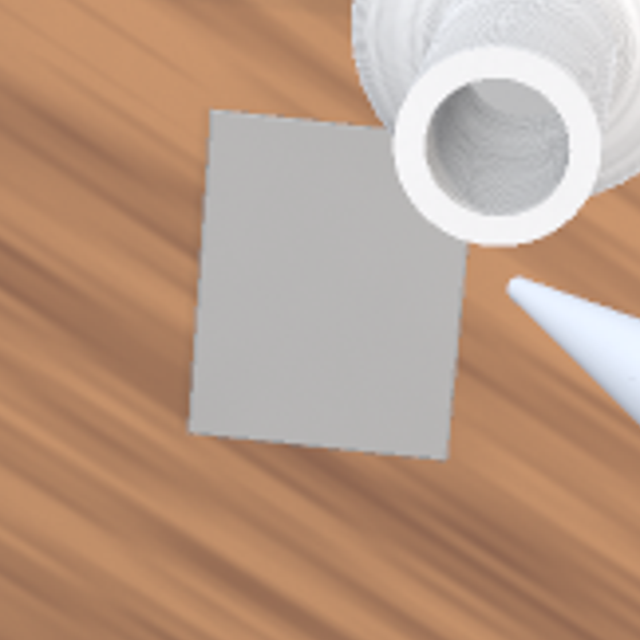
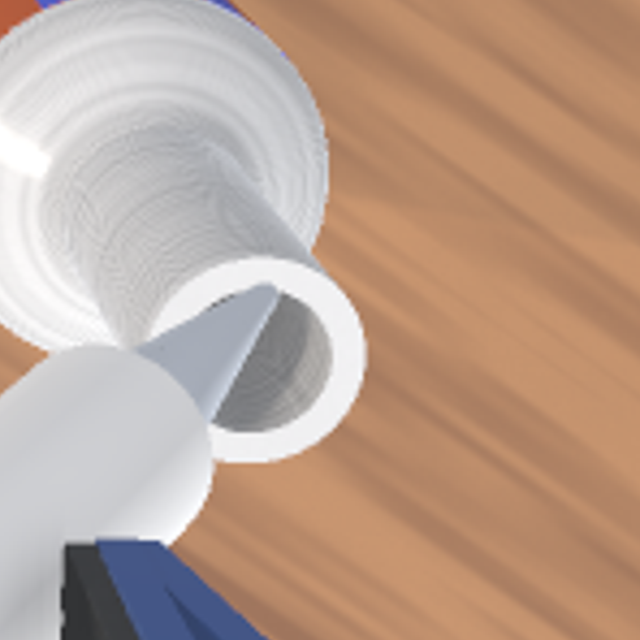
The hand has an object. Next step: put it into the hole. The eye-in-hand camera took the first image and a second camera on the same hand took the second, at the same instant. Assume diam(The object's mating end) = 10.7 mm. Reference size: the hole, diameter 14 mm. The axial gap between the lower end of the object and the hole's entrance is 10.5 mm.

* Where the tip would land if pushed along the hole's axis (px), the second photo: (234, 251)
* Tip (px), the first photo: (517, 288)

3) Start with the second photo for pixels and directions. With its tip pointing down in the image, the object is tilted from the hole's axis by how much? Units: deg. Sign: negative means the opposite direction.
1
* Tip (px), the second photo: (266, 294)
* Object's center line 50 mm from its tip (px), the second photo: (47, 506)
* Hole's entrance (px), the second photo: (254, 361)
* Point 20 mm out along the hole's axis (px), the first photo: (477, 210)

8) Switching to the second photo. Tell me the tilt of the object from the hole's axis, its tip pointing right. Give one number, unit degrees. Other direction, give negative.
32

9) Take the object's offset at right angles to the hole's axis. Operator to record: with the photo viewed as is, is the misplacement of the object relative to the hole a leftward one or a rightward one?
Leftward
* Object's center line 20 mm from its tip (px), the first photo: (627, 356)
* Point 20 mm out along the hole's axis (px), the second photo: (319, 456)
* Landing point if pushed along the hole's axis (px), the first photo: (525, 252)
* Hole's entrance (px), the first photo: (497, 147)

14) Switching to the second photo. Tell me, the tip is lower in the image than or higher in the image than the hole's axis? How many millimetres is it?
Higher, 10.6 mm

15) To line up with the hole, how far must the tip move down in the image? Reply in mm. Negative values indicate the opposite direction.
10.6

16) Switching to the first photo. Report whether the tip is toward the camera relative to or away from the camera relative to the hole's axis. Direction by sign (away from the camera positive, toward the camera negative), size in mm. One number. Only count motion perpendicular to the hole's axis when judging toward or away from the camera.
9.5

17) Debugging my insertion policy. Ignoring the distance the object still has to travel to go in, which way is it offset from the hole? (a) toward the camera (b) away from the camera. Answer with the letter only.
b

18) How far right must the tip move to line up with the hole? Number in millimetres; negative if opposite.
-5.3
